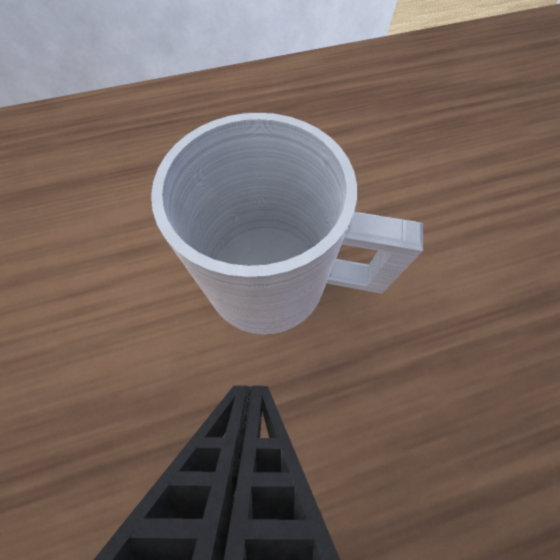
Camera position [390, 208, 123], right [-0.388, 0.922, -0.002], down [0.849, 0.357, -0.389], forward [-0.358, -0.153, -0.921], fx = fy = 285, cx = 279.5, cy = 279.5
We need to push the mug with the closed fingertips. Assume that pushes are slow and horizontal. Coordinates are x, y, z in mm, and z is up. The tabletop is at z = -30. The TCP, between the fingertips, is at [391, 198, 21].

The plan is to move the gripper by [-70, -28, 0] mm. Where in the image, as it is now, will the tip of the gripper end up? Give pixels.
[261, 206]

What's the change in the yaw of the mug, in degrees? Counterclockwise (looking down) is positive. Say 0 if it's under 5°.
-16

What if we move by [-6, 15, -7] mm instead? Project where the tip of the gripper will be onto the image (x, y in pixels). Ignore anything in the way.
[296, 394]
